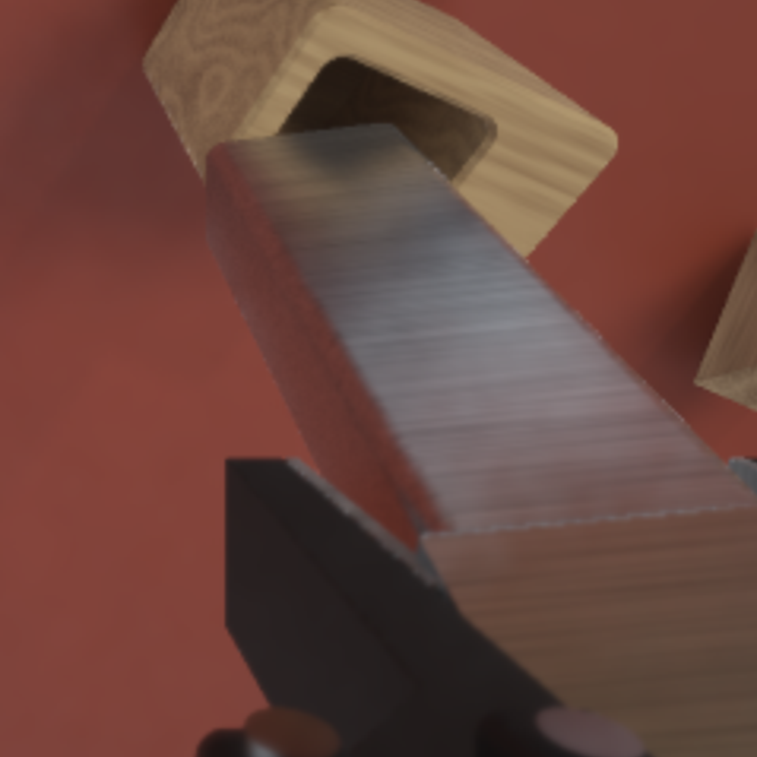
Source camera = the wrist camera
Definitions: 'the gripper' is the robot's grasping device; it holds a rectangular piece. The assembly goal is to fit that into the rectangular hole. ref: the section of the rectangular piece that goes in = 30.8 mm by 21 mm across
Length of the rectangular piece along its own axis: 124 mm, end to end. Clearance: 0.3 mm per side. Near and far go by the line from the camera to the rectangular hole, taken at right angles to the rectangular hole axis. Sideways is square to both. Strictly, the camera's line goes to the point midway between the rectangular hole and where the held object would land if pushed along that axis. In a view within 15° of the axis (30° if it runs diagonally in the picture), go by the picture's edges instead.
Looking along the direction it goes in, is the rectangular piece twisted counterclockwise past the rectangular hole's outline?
Yes.
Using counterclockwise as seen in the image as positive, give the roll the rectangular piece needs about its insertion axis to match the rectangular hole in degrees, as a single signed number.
-32
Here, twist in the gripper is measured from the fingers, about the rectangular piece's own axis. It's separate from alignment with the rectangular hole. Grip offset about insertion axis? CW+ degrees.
-8°
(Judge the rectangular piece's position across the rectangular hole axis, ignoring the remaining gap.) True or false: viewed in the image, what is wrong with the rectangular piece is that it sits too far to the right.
False
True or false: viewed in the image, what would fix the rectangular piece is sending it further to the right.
True
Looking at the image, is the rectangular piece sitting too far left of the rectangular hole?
Yes
